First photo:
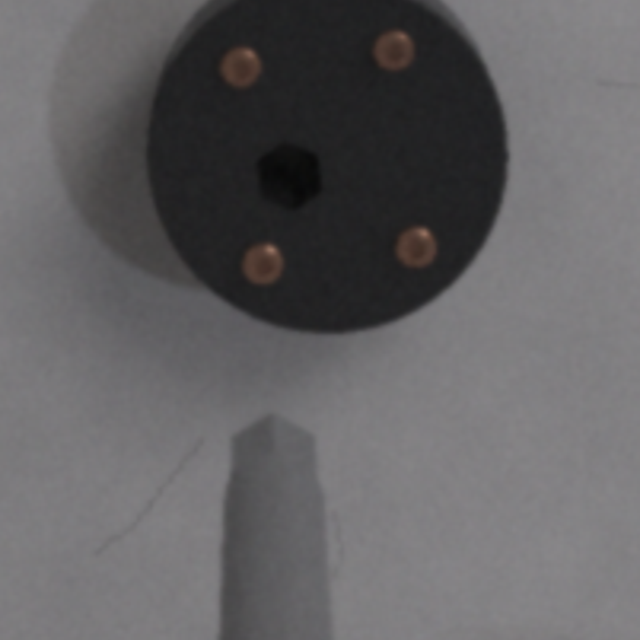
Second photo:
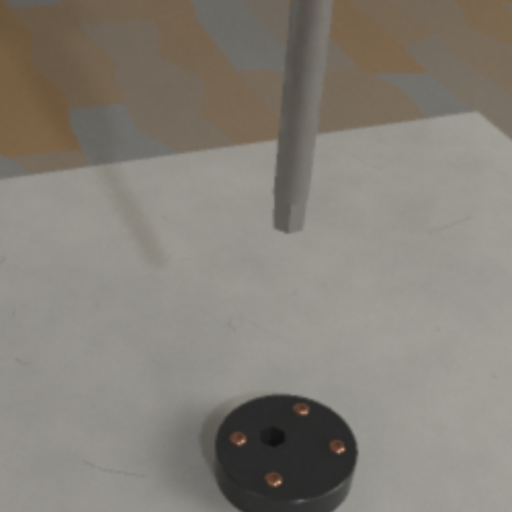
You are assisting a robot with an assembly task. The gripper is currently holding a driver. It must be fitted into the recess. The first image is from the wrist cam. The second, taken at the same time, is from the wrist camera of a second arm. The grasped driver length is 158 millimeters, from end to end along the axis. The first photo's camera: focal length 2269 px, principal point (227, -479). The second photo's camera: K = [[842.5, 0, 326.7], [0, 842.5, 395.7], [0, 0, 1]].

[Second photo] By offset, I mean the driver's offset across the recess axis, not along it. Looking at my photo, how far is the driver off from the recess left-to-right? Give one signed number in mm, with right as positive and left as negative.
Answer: -2.6 mm
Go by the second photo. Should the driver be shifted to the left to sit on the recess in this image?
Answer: No
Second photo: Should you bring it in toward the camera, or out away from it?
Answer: In toward the camera
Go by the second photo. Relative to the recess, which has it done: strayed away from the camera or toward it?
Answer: away
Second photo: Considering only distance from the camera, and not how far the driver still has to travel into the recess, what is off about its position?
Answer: It is too far from the camera
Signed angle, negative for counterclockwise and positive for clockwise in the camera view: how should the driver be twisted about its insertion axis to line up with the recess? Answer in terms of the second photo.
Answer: -6°
